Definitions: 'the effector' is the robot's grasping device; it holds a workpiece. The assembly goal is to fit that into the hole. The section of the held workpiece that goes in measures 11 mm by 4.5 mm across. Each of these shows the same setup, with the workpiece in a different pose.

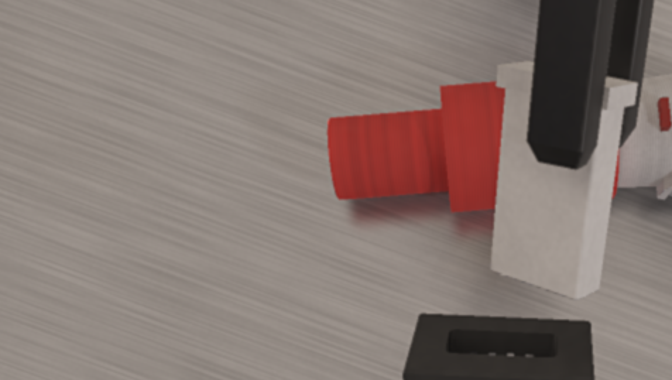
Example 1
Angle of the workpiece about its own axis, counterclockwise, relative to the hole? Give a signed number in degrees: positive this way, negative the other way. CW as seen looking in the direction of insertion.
-34

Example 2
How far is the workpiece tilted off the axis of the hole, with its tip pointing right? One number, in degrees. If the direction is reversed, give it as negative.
-3

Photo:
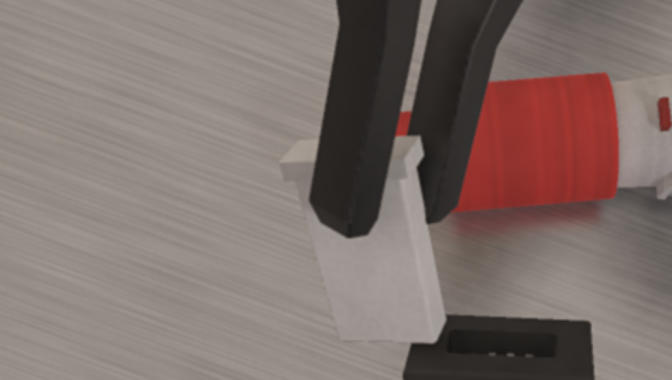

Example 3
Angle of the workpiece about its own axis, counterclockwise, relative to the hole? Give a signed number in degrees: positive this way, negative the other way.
-10

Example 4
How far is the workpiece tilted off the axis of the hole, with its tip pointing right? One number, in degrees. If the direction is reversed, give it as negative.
9

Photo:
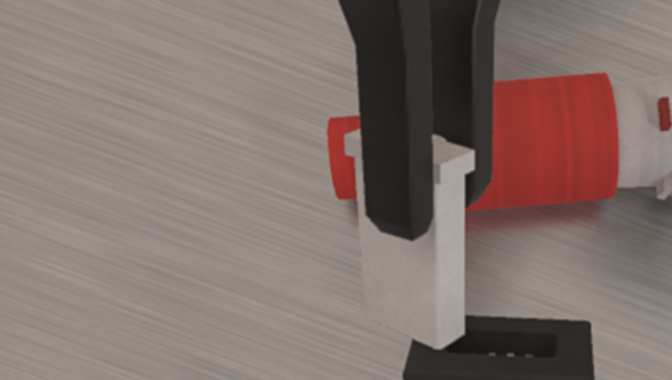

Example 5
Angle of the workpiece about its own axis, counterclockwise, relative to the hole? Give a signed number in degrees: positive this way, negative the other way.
-34

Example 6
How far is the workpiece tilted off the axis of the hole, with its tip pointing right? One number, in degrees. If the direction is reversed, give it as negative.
0

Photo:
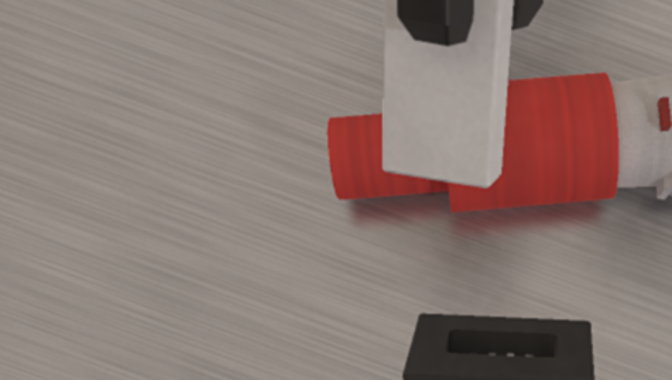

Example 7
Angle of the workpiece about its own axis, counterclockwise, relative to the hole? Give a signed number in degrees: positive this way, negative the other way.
-13

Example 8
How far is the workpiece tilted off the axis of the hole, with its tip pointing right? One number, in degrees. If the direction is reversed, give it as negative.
-3

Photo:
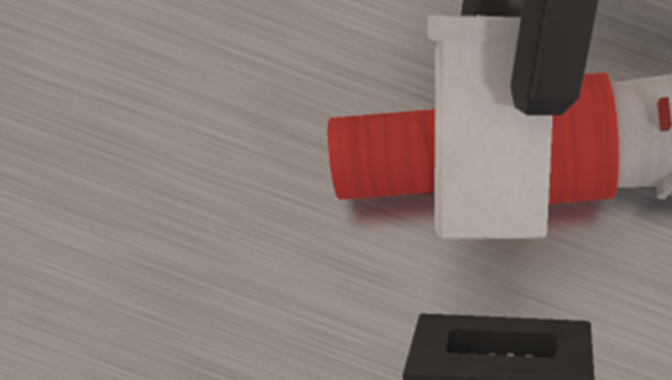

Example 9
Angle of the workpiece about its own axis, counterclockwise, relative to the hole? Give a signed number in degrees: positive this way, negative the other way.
12

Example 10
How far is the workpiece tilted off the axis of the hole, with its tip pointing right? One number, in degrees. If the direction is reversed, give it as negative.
0
